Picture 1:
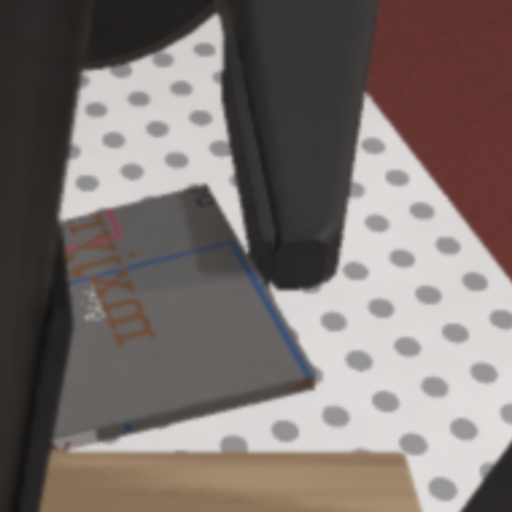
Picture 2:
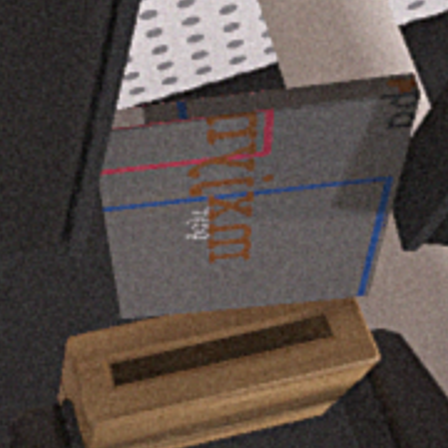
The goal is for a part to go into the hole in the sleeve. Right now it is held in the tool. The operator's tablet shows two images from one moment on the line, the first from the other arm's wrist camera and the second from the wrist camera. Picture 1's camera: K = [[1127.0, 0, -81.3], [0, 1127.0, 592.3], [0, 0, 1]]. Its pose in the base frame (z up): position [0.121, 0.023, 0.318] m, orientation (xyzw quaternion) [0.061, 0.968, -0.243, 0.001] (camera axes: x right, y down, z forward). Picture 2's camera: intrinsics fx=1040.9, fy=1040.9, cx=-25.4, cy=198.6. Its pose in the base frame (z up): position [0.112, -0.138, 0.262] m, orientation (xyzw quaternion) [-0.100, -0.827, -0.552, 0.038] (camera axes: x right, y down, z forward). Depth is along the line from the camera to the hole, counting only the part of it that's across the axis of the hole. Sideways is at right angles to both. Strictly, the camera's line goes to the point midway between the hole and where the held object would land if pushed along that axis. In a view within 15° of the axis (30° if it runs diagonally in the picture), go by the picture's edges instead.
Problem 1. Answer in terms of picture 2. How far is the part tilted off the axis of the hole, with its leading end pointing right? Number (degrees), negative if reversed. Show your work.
Leading end at (241, 299)
30 mm back along its center line: (249, 118)
If it were straight, that would be at (321, 156)
The difference has a component of 81.9 px left
At about 13.65 px/mm, that's 81.9 / 13.65 = 6.0 mm
Its rear end leans asin(6.0 / 30) = 12° that way, so its leading end points right
=> +12

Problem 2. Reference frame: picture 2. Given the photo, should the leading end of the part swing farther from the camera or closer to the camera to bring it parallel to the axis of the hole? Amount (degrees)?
1° farther

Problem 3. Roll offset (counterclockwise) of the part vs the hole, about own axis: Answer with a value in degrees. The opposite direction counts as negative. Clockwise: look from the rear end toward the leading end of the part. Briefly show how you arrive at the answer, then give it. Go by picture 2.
Across its leading end, its midline runs from (120, 310) to (366, 287)
Matched to the hole, that would run from (125, 331) to (358, 266)
So it's rolled about 11° clockwise
=> -11

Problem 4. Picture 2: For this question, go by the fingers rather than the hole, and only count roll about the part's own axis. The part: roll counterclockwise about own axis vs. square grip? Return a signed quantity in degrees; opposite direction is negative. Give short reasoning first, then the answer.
Across its leading end, its midline runs from (120, 310) to (366, 287)
Square in the fingers, that would run from (121, 312) to (365, 285)
So it's rolled about 1° clockwise
=> -1

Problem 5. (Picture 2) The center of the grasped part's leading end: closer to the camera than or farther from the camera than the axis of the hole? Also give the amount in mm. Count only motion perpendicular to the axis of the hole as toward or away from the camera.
1.9 mm farther

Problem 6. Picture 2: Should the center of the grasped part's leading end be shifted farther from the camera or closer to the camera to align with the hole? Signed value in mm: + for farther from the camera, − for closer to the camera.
-1.9
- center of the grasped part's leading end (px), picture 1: (183, 415)
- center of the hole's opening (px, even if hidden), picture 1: (193, 486)
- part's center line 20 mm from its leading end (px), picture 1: (125, 284)
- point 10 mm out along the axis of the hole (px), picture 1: (177, 395)
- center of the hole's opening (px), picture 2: (222, 348)
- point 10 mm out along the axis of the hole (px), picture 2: (241, 316)
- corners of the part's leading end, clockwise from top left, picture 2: (120, 301), (363, 277), (368, 296), (121, 320)
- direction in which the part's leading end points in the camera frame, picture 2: [0.19, 0.54, 0.82]
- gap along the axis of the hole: 9.4 mm
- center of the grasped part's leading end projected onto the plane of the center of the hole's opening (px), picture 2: (224, 329)
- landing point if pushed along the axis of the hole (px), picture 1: (198, 500)

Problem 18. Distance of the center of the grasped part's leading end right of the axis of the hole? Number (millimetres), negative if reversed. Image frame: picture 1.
+0.2
